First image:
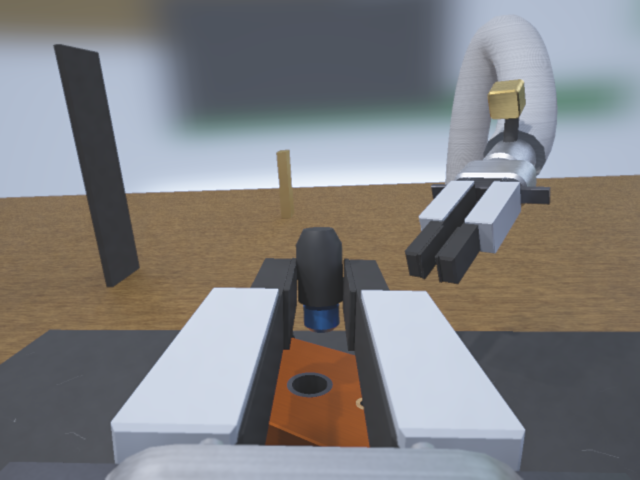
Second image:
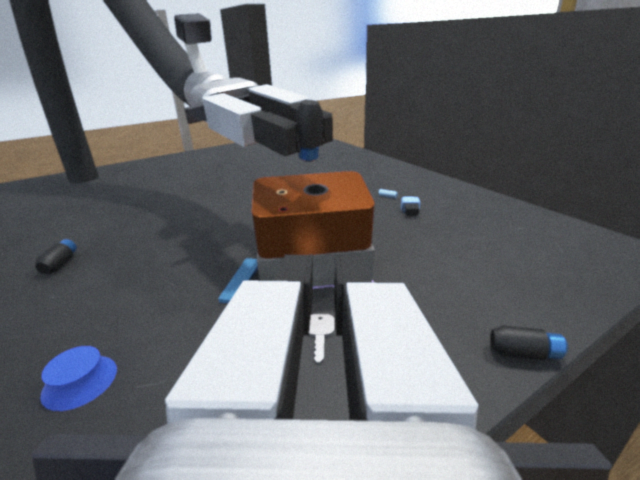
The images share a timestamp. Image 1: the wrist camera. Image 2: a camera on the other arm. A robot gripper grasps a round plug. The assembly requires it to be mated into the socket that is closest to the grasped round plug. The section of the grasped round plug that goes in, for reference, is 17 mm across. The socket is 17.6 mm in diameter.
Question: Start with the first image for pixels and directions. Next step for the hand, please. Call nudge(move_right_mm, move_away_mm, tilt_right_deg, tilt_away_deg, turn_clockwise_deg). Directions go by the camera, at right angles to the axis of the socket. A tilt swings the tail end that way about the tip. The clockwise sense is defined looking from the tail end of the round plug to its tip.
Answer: nudge(-5.8, 1.7, 2, -3, 0)
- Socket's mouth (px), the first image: x=309, y=384
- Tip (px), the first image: x=322, y=328
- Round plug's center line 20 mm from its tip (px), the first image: x=320, y=287
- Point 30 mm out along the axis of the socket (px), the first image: x=309, y=326
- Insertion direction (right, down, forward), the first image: [0.00, 0.98, 0.20]
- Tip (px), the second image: x=308, y=159
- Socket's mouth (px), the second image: x=315, y=189
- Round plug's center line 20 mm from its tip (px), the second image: x=308, y=136
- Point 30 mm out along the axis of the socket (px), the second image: x=314, y=158
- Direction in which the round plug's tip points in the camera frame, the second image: [-0.05, 0.81, 0.58]
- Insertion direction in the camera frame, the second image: [0.02, 0.82, 0.57]
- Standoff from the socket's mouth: 30.1 mm
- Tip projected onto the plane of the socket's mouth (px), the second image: x=309, y=190
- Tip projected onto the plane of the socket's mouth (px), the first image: x=321, y=386
